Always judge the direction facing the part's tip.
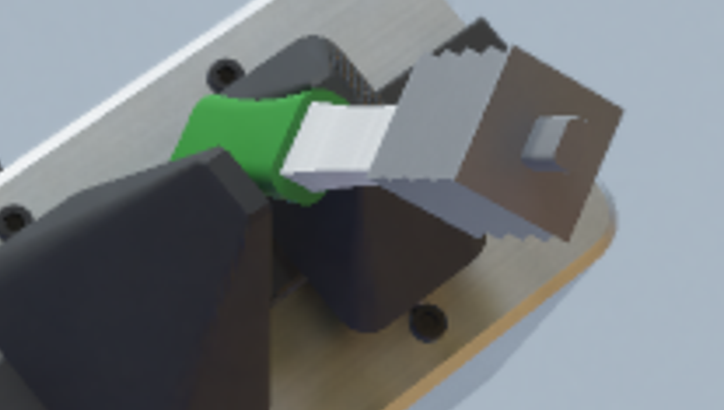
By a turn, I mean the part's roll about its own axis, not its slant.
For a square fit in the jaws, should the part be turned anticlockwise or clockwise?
Clockwise

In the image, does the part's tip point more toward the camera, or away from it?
Toward
